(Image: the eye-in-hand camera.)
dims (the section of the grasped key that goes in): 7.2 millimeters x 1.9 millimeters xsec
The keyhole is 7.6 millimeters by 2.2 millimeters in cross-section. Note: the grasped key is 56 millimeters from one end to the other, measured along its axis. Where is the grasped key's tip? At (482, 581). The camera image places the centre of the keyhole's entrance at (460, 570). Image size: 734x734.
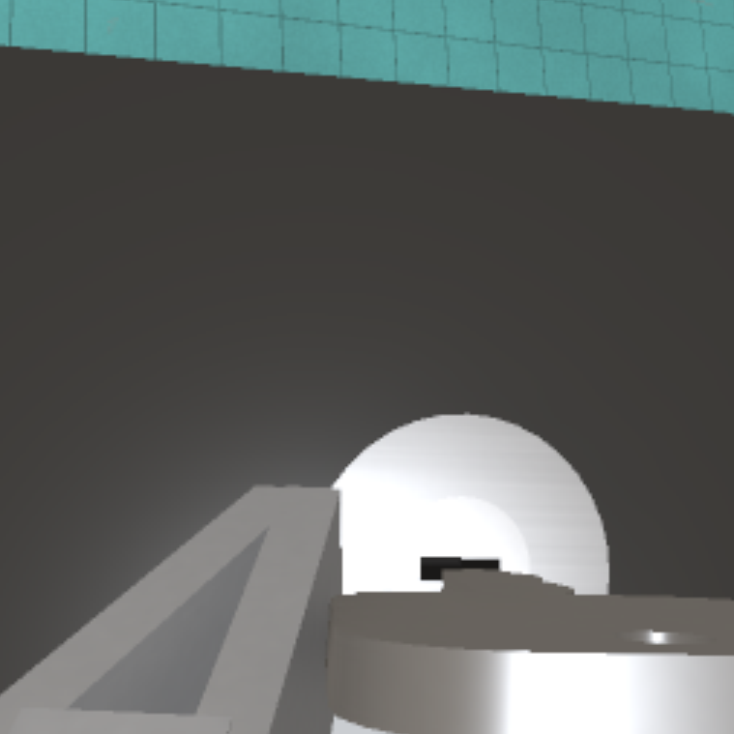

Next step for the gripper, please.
It's lined up and straight, so push it straight in.
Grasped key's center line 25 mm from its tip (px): (539, 611)
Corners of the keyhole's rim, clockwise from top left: (420, 556), (500, 558), (500, 583), (419, 581)
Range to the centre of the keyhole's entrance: 11.2 cm
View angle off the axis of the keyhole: 8°
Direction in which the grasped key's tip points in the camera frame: [-0.16, 0.28, 0.95]
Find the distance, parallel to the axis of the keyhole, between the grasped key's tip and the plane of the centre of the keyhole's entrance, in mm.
Hard to tell when looking along the axis: about 6 to 18 mm. A look from the side would help.
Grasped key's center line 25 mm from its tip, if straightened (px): (540, 610)
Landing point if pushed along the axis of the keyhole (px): (460, 570)
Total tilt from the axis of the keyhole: 0°
